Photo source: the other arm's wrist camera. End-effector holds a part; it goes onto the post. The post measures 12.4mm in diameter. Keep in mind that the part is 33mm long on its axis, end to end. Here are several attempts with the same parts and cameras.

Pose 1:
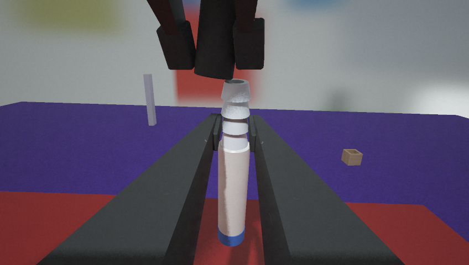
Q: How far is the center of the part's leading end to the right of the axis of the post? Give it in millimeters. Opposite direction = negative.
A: -9.3

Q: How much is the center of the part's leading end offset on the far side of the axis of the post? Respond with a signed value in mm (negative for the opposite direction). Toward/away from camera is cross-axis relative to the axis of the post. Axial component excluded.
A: 1.7

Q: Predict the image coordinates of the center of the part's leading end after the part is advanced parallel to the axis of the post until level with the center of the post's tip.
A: (213, 79)

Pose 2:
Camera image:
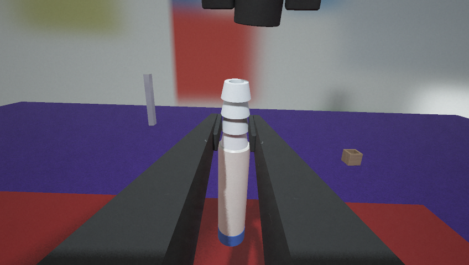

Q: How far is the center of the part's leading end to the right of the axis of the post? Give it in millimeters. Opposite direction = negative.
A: 6.3

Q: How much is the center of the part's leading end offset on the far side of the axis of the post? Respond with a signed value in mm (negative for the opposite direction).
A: -4.4

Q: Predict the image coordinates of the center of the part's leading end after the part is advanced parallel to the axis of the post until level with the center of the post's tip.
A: (252, 84)
